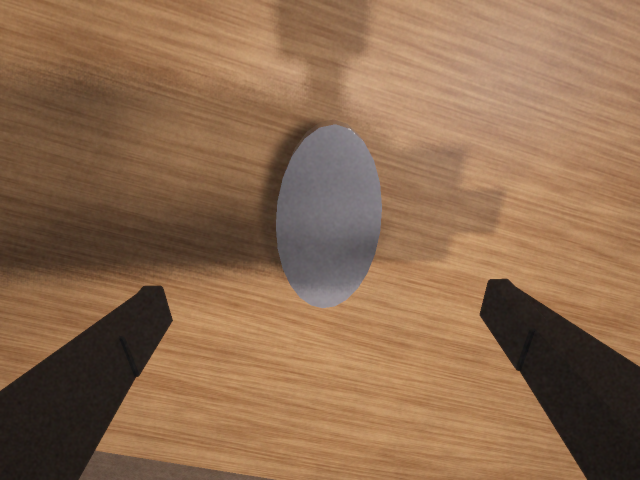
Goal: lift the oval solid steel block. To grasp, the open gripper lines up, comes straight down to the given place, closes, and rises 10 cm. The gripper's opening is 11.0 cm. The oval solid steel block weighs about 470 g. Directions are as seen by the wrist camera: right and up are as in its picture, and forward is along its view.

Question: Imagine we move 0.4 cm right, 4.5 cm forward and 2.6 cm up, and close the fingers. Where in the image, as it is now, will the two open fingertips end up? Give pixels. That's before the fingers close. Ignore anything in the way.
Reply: (220, 232) and (445, 227)

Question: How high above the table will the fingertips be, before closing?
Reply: 1.0 cm

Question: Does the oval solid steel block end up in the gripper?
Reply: Yes.

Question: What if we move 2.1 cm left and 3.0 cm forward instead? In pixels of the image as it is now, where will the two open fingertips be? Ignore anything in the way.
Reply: (153, 290) and (401, 285)

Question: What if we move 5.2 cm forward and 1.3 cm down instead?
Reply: (216, 308) and (431, 304)
